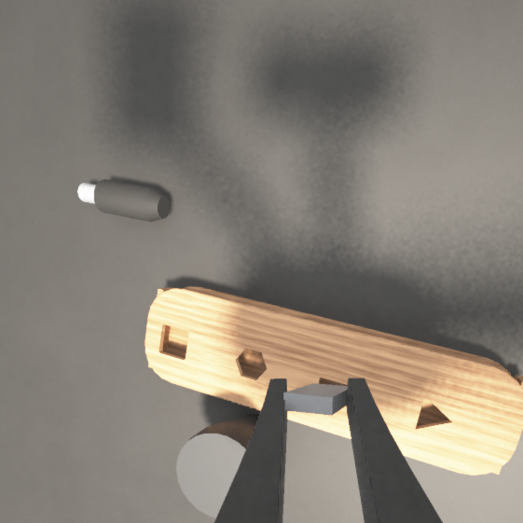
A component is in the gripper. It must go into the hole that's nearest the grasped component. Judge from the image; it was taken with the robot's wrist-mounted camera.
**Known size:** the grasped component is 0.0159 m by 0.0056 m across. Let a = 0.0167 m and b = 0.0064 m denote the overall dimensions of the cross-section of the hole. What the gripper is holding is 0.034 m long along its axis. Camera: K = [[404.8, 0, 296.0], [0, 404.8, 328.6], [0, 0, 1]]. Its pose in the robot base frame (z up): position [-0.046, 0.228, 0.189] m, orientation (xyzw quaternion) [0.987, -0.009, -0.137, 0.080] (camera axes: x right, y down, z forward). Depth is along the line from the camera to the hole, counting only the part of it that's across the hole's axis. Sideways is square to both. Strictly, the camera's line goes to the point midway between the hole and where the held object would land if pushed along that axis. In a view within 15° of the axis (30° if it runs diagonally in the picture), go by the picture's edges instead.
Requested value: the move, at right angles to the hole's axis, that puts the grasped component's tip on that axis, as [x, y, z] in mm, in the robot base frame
[-2.9, -6.0, 0.0]
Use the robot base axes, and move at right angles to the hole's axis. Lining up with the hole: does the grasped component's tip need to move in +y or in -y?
-y
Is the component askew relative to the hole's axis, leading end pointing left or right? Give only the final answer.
Right
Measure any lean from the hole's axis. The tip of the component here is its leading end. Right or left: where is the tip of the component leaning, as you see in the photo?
right
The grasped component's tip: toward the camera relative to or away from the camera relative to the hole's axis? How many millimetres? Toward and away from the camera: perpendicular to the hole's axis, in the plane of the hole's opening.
Toward, 7 mm
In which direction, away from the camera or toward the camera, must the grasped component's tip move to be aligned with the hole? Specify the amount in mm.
Away, 7 mm
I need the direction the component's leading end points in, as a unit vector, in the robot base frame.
[0.05, -0.20, -0.98]
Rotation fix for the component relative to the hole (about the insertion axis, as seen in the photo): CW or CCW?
CW
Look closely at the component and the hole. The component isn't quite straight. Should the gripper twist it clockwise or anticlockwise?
clockwise
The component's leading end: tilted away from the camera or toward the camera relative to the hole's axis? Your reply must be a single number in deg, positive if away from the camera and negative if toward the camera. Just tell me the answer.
+8
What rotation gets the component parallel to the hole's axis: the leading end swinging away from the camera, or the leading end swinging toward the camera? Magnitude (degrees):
Toward, 8 degrees
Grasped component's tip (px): [332, 392]
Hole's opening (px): [336, 388]
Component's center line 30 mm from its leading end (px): [310, 402]
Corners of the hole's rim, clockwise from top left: [319, 377], [356, 387], [352, 400], [316, 390]
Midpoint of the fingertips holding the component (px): [317, 393]
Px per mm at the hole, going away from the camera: 2.1
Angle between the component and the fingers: 33 degrees
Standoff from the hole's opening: 23 mm
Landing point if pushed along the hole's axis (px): [342, 376]
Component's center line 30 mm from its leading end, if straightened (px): [315, 421]
